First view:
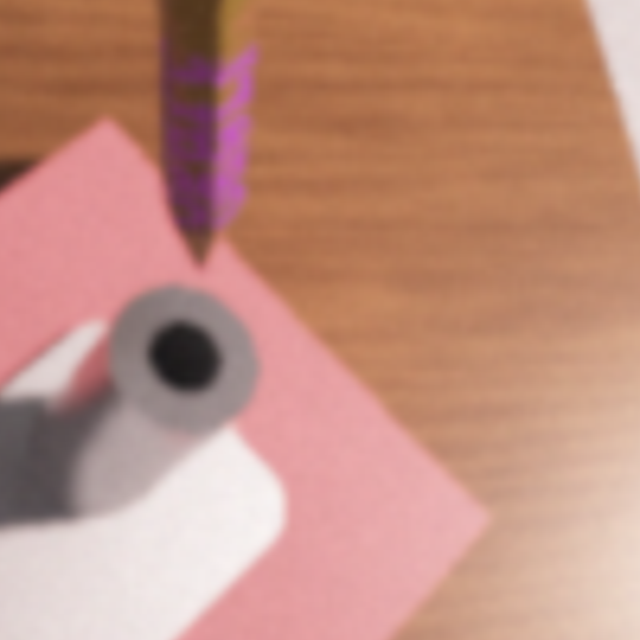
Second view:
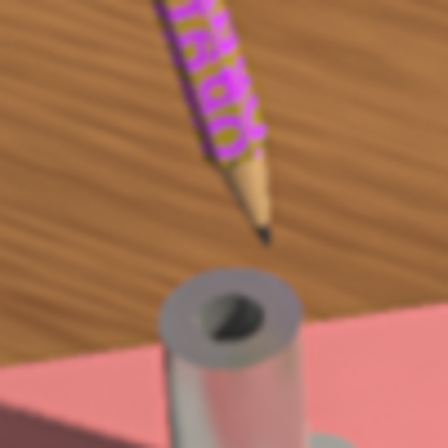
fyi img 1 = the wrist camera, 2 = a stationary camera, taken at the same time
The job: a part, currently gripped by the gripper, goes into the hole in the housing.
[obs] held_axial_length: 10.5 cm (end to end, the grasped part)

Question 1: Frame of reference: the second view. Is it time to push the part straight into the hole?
No. Swing the part's back end 13 deg to the right and 14 deg nearer to the camera, pivoting on its lower end. Move the part 6.7 mm to the left and 8.4 mm nearer to the camera. Then slide it straight in.
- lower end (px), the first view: (199, 267)
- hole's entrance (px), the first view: (185, 357)
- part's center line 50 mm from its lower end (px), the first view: (204, 64)
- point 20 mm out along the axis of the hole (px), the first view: (235, 304)
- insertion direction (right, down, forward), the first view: [-0.40, 0.55, 0.74]
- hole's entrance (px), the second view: (230, 318)
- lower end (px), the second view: (267, 244)
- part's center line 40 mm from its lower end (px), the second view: (197, 34)
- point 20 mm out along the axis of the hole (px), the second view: (224, 228)
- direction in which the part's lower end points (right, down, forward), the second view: [0.23, 0.89, 0.39]
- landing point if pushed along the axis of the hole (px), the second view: (269, 278)
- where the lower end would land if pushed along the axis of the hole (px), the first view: (182, 288)

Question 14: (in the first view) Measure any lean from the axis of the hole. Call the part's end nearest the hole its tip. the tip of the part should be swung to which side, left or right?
left

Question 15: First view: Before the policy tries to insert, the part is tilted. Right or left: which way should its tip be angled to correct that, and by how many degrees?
Left, 19 degrees

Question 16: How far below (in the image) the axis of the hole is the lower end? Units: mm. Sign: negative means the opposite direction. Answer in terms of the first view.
-10.7

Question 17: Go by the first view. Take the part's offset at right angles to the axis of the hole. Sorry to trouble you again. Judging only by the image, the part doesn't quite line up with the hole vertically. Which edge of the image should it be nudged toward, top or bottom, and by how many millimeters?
Bottom, 10.7 mm
